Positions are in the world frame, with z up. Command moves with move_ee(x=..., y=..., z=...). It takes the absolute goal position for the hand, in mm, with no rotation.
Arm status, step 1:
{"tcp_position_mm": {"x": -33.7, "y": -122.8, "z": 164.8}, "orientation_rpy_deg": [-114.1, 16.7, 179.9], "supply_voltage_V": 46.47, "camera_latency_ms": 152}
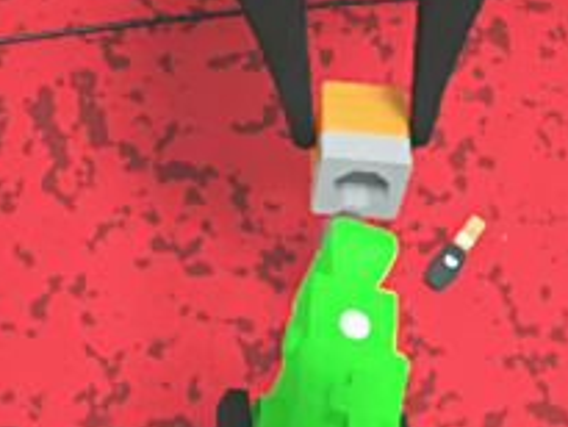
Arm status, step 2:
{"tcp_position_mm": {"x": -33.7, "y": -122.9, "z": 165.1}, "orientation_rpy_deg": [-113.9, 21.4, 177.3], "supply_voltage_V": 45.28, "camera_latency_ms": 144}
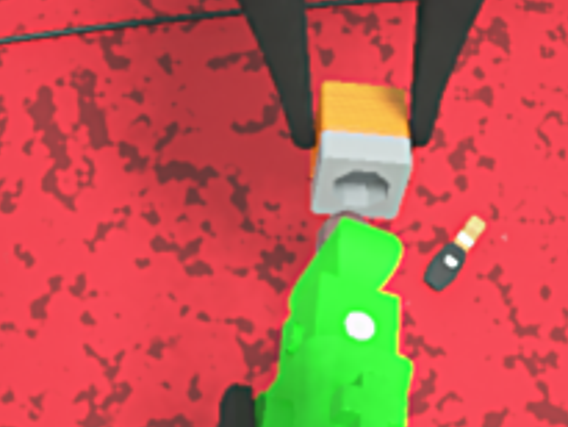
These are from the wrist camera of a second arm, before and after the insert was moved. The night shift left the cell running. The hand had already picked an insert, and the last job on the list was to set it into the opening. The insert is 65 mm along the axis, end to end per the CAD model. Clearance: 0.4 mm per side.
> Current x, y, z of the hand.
{"x": -33.7, "y": -122.9, "z": 165.1}
